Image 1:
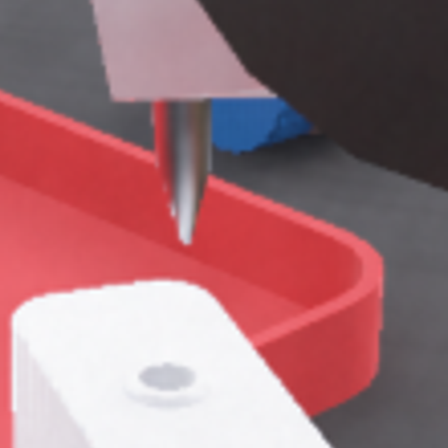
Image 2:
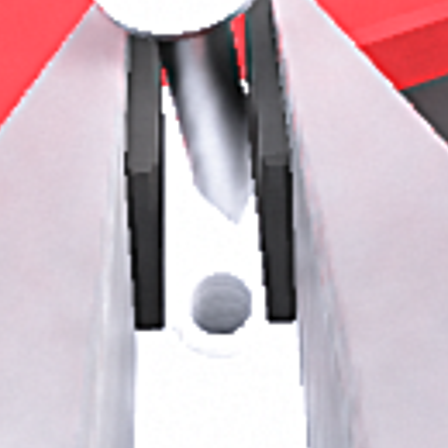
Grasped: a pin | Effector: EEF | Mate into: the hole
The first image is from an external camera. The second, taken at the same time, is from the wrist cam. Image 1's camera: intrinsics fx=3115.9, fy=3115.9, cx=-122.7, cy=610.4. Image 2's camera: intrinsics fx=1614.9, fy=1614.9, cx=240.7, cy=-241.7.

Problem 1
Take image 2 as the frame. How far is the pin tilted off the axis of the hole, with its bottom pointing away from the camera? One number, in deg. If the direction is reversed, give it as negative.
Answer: -1

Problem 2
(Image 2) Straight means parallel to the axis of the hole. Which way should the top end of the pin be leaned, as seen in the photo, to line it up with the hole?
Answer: Right

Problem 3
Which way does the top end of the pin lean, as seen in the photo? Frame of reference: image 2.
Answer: Left
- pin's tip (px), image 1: [186, 241]
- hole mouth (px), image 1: [167, 377]
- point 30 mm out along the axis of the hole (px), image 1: [173, 114]
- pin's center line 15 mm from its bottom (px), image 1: [182, 109]
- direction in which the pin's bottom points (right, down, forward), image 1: [0.08, 0.84, 0.54]
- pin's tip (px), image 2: [236, 222]
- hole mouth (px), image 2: [220, 303]
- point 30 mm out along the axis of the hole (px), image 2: [200, 147]
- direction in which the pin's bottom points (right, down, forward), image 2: [0.10, 0.68, 0.73]
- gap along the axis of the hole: 15.1 mm
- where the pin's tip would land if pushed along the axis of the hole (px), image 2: [244, 294]
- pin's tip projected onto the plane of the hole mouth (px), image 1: [183, 369]
